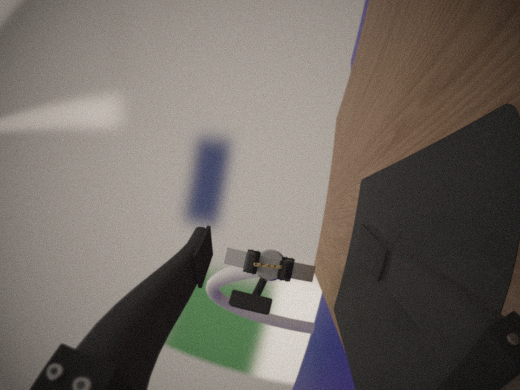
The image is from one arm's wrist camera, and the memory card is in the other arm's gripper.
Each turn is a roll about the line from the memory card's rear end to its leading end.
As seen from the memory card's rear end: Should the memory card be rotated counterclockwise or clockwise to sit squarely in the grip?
counterclockwise
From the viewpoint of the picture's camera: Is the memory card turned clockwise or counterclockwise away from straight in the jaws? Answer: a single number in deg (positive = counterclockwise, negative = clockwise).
+6.3
